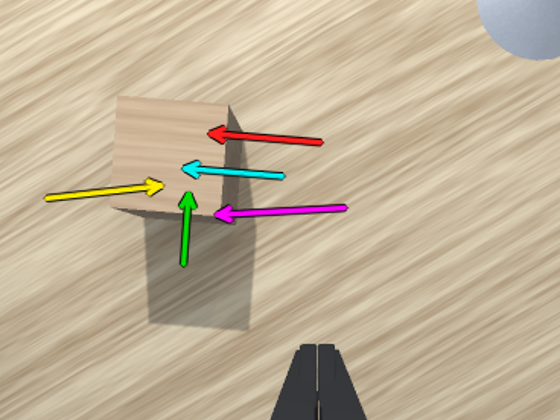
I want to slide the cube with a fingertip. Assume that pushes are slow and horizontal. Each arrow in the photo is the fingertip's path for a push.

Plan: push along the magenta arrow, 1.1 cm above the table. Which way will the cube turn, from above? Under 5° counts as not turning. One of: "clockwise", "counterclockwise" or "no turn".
clockwise
